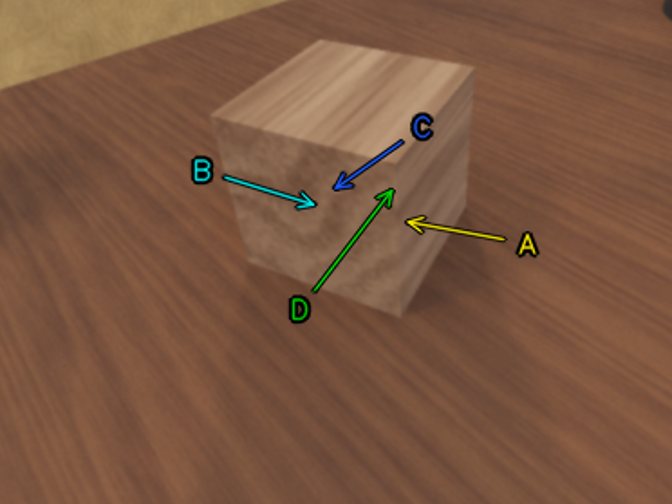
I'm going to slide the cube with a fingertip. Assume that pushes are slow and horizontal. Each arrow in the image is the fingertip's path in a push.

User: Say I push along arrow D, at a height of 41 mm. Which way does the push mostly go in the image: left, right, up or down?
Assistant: up

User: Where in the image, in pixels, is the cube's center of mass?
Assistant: (357, 167)

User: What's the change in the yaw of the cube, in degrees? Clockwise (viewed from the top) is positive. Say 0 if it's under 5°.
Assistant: -23
